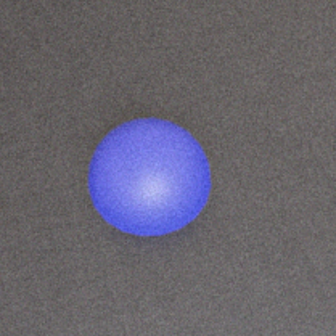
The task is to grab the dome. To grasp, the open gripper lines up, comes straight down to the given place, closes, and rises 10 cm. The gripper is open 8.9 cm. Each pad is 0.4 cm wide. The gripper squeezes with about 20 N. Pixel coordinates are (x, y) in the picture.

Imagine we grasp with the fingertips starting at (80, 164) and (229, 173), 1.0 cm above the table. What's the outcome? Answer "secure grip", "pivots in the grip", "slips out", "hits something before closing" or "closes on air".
secure grip
